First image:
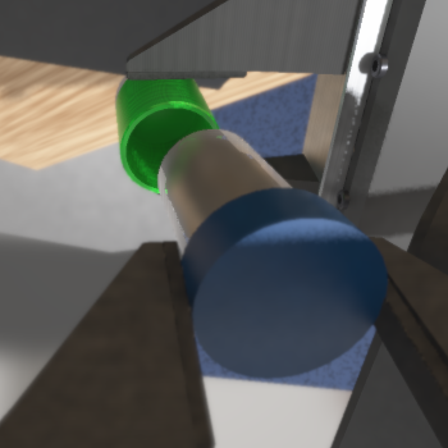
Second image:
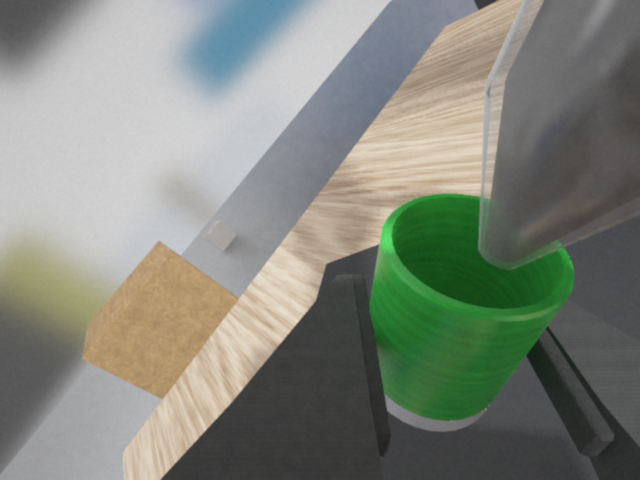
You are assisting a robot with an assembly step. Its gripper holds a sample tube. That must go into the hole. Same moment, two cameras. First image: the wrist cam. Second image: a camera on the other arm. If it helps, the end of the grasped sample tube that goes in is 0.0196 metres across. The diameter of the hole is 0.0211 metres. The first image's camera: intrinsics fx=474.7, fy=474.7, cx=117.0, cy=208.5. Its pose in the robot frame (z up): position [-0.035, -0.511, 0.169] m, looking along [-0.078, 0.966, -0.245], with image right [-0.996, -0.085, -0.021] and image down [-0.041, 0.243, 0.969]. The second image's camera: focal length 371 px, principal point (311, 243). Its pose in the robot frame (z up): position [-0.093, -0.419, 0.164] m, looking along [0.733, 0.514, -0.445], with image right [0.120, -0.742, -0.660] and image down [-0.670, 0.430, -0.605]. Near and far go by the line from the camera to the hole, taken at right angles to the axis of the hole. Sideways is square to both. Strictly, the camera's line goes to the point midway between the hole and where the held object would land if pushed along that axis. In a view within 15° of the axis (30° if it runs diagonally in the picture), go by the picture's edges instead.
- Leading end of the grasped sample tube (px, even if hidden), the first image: (188, 148)
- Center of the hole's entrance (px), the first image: (171, 151)
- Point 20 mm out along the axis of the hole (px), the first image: (185, 198)
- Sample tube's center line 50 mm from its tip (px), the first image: (268, 272)
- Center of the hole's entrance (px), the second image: (473, 244)
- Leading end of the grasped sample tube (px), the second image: (498, 254)
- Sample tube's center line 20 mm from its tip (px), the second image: (616, 88)
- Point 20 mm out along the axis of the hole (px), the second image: (535, 87)
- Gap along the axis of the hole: 1.7 mm
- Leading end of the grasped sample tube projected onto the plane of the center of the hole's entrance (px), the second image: (494, 264)
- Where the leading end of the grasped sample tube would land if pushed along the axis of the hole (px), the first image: (187, 144)
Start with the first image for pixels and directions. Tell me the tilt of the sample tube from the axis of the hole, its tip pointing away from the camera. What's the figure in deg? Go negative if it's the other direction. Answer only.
+7
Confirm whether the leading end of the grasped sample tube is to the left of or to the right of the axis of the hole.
Right
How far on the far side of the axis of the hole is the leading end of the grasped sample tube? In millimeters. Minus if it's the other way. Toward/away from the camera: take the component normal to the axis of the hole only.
-0.2
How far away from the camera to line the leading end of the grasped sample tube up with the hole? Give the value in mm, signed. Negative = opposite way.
+0.2
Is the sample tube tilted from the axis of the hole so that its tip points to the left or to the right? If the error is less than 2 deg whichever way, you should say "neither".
Left
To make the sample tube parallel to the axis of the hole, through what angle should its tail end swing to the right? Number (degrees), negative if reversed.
-5
